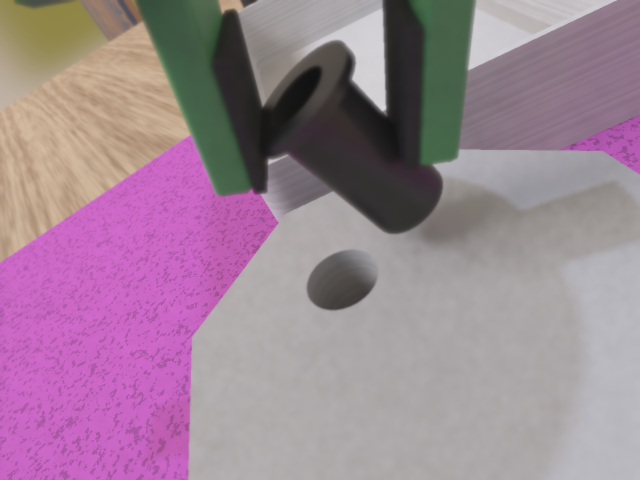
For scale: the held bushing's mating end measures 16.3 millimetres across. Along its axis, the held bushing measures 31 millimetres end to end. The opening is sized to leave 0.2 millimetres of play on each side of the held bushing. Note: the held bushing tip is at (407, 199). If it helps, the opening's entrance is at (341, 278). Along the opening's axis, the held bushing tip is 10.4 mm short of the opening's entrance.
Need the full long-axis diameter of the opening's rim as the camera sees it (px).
76 px
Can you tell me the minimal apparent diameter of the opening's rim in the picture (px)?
55 px
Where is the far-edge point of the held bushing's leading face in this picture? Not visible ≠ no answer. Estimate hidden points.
(394, 178)
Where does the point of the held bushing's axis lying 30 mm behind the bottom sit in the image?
(302, 101)
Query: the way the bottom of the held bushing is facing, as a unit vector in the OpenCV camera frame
[0.68, 0.48, 0.55]
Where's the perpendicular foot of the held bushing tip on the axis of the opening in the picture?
(323, 246)
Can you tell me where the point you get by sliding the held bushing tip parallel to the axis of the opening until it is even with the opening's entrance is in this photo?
(418, 234)
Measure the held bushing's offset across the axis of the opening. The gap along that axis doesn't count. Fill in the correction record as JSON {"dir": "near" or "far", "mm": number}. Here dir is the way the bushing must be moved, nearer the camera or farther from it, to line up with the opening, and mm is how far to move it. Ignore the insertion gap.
{"dir": "near", "mm": 3.1}
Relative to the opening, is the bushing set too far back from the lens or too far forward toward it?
Too far back from the lens, 3.1 mm.
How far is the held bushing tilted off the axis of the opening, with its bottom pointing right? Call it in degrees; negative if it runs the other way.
+22
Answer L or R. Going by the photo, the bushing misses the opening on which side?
R
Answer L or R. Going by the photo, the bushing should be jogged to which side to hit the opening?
L
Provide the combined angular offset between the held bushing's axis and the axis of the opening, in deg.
22°
